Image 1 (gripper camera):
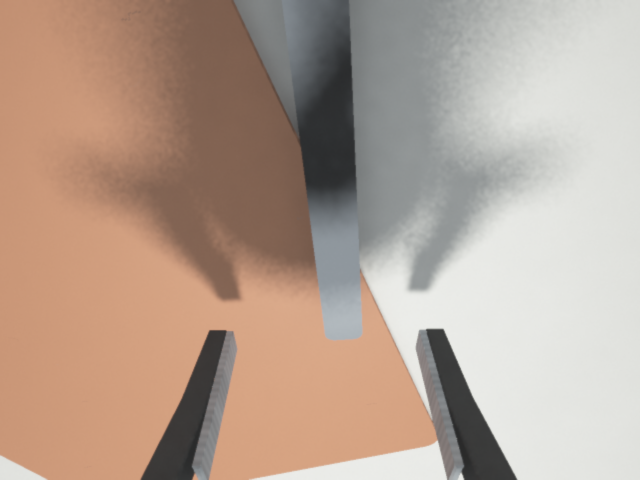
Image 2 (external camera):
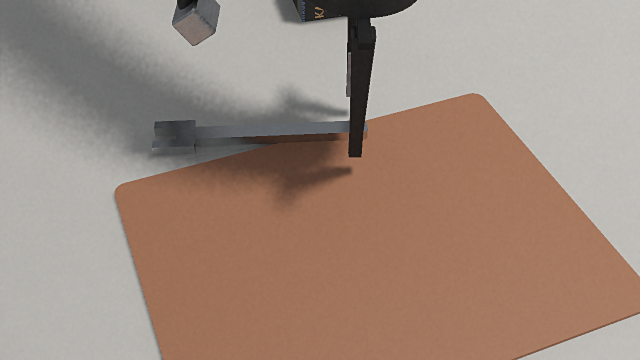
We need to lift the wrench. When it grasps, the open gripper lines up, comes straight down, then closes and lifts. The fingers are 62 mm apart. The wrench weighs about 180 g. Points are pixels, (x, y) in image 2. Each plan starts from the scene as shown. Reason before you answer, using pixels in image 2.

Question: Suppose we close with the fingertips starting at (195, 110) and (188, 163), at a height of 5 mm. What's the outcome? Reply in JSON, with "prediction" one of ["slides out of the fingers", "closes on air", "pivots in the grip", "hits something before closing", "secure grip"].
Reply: Way in: clear.
The fingers overlap it by 3 mm from their tips.
Width at the pads: 30 mm
Once gripped, the pads press on it head-on.
Weight: about 180 g
Center of mass: (251, 134), 47 mm horizontally from the middle of where it's gripped
The pads can hold that.
Answer: {"prediction": "secure grip"}

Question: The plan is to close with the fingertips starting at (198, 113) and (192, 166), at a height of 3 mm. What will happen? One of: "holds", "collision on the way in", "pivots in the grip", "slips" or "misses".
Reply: Way in: clear.
The fingers overlap it by 6 mm from their tips.
Width at the pads: 30 mm
Once gripped, the pads press on it head-on.
Weight: about 180 g
Center of mass: (251, 134), 45 mm horizontally from the middle of where it's gripped
The pads can hold that.
Answer: holds
